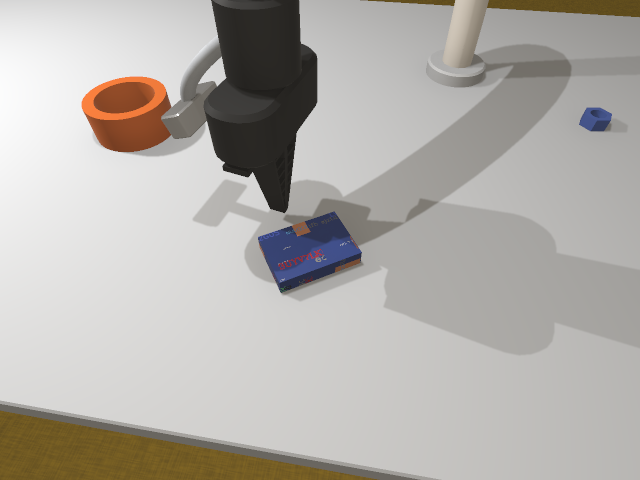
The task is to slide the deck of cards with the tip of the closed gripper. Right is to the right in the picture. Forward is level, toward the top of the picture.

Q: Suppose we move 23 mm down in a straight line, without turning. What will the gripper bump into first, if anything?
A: The table
